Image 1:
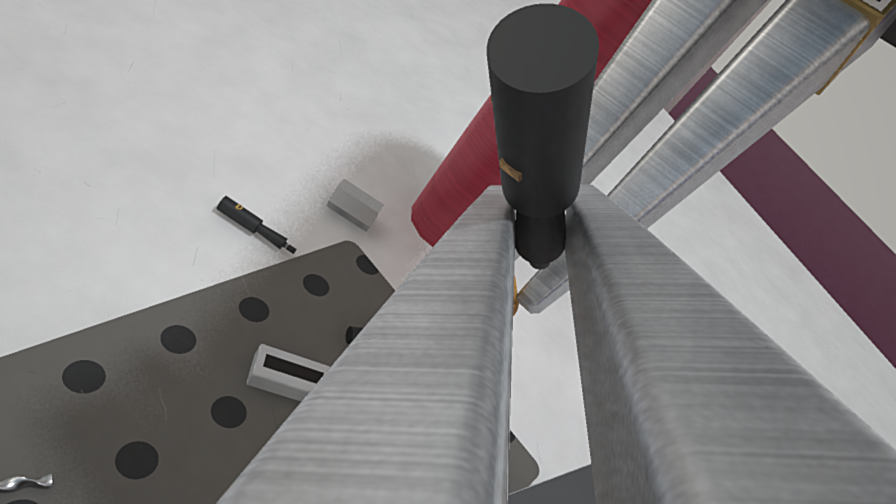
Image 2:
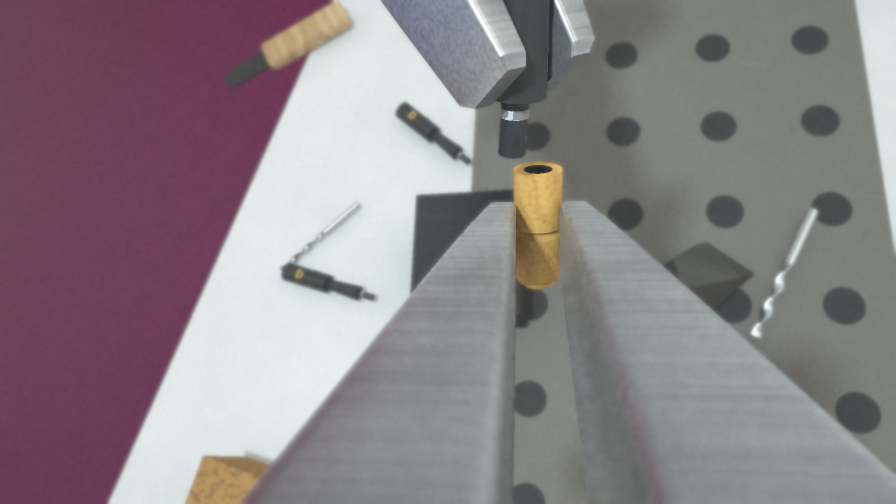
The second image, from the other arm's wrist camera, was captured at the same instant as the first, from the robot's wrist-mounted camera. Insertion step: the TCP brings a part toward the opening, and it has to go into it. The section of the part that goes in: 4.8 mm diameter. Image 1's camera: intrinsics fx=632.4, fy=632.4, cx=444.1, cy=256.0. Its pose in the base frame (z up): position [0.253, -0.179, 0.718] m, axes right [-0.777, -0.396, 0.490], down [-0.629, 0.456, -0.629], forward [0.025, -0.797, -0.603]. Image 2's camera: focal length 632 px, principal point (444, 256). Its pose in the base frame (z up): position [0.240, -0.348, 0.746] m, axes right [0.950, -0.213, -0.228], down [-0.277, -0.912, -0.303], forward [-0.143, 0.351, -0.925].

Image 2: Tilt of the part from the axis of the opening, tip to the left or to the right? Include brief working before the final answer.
Tip at (511, 153)
20 mm back along its center line: (519, 35)
If it were straight, that would be at (510, 34)
The difference has a component of 9.2 px to the right
At about 6.25 px/mm, that's 9.2 / 6.25 = 1.5 mm
Its tail end leans asin(1.5 / 20) = 4° that way, so its tip points to the left
Final answer: left
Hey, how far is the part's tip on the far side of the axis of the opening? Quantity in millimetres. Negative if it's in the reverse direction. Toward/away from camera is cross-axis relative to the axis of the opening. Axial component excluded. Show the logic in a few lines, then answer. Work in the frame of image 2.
Image 2: tip at (511, 153), opening at (537, 169)
Image 1: tip at (539, 259), opening at (495, 282)
Let g be the gap along the axis, d the offset away from image 2's camera, and s the offset to the right in image 2
s ≈ -4.8 mm
In image 2 it looks 2.7 mm out along the axis: 0.95 g + 0.3 d + 0.01 s = 2.7
In image 1 it looks 10.5 mm across the axis (right is positive): -0.85 d - 0.53 s = 10.5
Solving: g = 5.8 mm, d = -9.4 mm
Final answer: -9.4
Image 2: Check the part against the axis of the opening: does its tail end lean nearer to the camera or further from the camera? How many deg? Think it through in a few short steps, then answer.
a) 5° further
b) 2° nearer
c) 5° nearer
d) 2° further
If it were straight, the part would be seen about 74° from end-on
It's seen about 69° from end-on
Its tail end leans 74 - 69 = 5° nearer to the camera, so its tip points further from the camera
Final answer: c
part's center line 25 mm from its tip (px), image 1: (540, 207)
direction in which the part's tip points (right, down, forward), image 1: [0.13, 0.38, 0.92]
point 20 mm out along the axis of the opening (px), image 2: (538, 61)
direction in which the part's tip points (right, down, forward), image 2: [-0.01, 0.86, 0.50]
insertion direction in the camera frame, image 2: [0.06, 0.90, 0.43]
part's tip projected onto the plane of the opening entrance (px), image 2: (512, 185)
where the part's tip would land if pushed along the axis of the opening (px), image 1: (539, 266)
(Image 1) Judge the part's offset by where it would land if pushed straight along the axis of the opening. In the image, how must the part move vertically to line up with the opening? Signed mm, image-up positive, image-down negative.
-3.2 mm
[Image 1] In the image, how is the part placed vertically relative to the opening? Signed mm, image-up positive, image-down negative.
+3.2 mm
